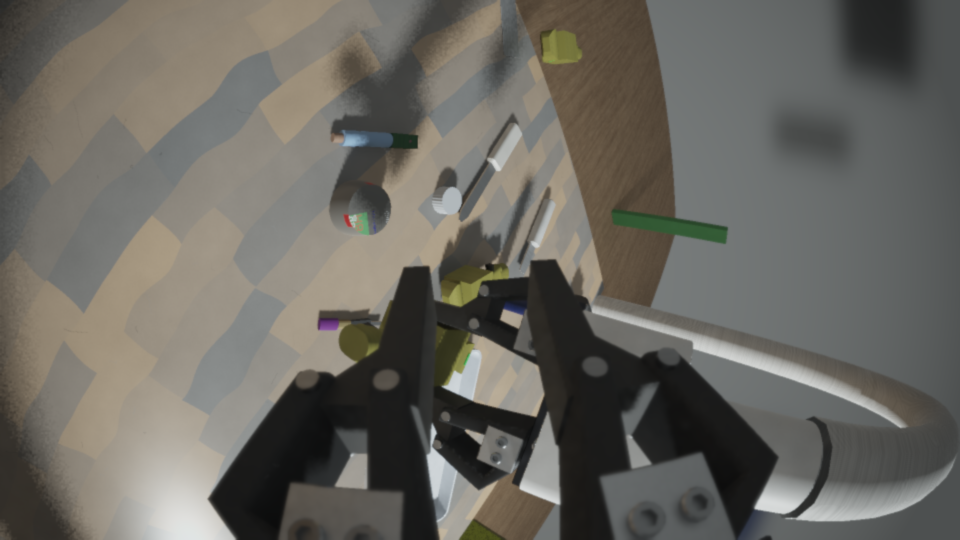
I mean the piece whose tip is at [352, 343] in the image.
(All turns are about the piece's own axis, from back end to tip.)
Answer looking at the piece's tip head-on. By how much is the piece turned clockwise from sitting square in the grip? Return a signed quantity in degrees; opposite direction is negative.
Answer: 6

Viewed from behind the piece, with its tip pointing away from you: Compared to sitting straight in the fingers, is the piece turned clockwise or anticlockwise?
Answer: Anticlockwise

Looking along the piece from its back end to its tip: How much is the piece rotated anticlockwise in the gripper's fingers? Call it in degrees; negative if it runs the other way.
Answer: 6

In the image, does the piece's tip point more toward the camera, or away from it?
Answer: Toward

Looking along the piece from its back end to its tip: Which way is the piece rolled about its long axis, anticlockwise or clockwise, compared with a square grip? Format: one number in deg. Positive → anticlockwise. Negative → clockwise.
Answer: 6
